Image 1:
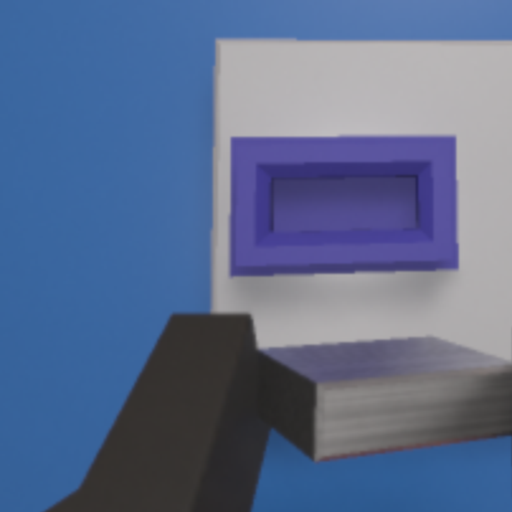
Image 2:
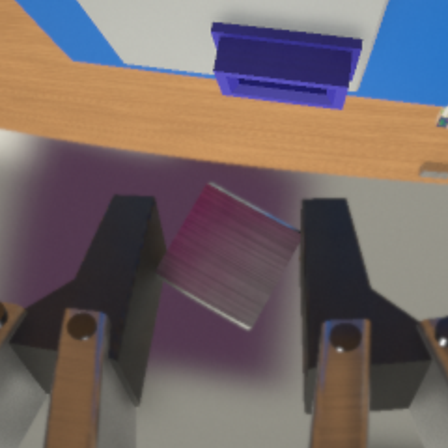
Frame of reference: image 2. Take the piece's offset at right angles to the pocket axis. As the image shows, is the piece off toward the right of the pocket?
No

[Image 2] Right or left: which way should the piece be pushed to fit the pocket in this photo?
It should be pushed to the right.

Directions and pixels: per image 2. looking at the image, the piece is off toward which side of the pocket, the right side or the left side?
the left side

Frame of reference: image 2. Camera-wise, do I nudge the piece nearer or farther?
farther

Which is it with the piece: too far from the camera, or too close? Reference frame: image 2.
Too close to the camera, 19.2 mm.

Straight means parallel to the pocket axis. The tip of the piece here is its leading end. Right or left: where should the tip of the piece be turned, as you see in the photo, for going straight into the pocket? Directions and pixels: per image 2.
left

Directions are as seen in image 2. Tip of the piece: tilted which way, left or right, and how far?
21° to the right

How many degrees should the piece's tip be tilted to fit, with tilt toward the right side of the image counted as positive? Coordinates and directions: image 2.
-21°
